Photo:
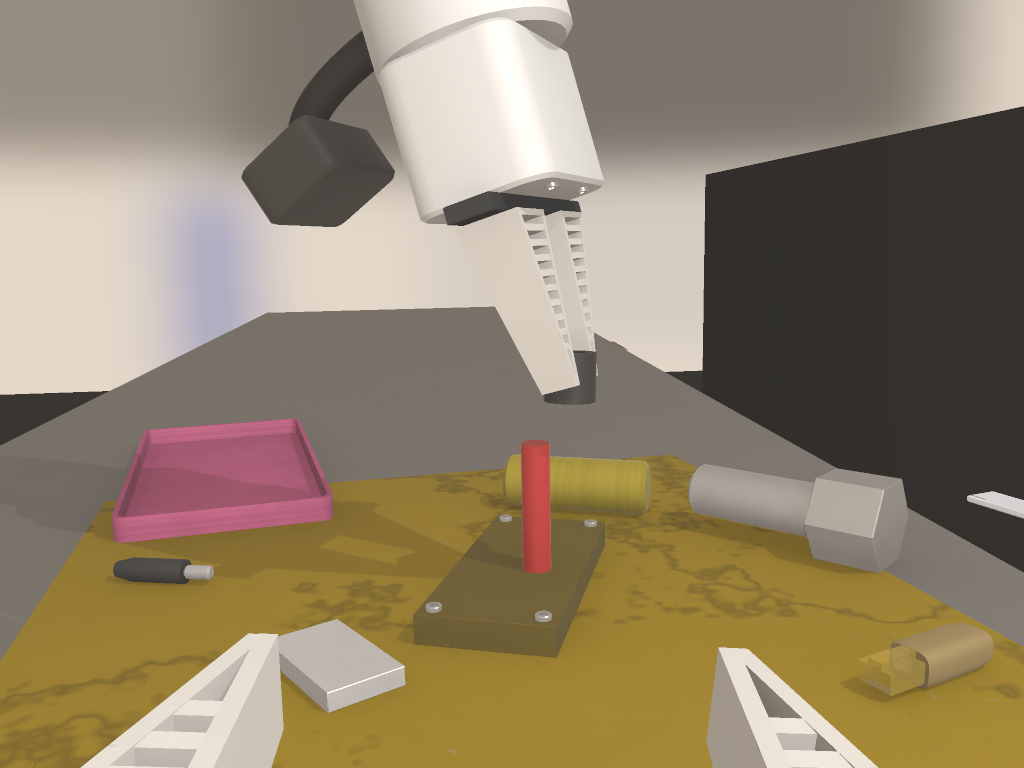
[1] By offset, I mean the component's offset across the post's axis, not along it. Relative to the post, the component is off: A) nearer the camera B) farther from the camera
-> A
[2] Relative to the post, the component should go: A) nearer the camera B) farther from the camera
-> B
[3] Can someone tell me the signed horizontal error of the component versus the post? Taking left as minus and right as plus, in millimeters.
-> +13 mm
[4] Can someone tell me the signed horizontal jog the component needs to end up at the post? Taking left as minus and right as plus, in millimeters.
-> -13 mm
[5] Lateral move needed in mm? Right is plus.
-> -13 mm
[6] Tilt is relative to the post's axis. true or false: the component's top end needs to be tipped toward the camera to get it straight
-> true
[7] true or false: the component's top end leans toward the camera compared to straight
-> false
